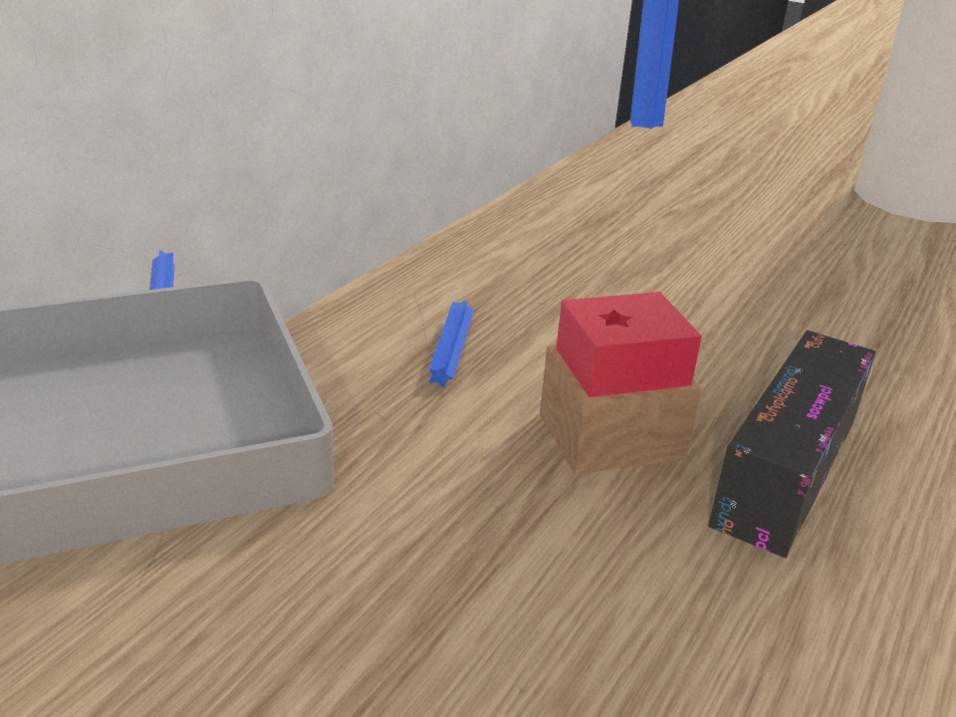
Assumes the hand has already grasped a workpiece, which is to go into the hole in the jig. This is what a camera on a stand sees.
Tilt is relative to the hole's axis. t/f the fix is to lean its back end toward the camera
true

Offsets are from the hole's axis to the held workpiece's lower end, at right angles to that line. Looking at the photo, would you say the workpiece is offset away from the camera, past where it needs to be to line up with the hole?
No

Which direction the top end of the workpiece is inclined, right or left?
It is inclined to the left.
